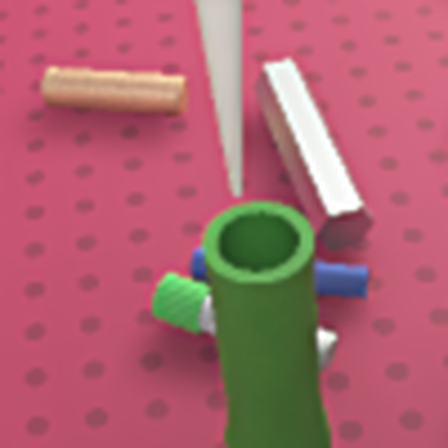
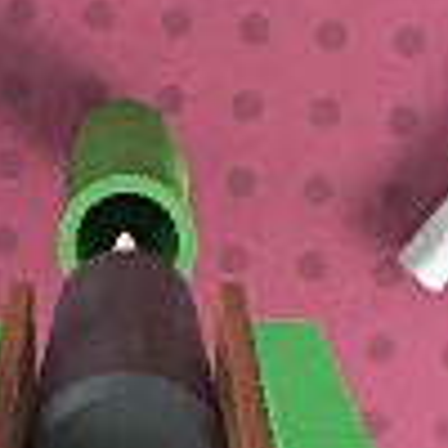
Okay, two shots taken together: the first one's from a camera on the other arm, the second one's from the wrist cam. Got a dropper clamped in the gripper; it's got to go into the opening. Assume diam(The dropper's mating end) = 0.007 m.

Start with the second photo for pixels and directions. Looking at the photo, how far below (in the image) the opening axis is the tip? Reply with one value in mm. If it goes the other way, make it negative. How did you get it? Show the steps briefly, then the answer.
Tip at (125, 239), opening at (127, 244)
Gap along the axis ≈ 11.3 mm
Pushed straight in, it lands at (125, 224)
Its miss has a component of 20.0 px toward the top of the picture
Scale that way ≈ 7.89 px/mm
Offset = 20.0 / 7.89 = 2.5 mm
Answer: -2.5
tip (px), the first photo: (237, 193)
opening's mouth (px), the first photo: (258, 241)
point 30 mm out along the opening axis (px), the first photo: (245, 91)
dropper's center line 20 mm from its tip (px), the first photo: (226, 88)
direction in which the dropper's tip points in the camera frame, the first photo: [-0.03, 0.75, 0.66]
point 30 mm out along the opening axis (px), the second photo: (127, 293)
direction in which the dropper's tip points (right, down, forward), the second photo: [0.00, -0.05, 1.00]
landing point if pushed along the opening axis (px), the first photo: (242, 245)
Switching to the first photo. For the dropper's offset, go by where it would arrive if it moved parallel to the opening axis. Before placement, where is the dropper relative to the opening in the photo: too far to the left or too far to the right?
It's too far to the left.
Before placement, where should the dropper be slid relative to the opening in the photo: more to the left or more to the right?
It should be slid more to the right.
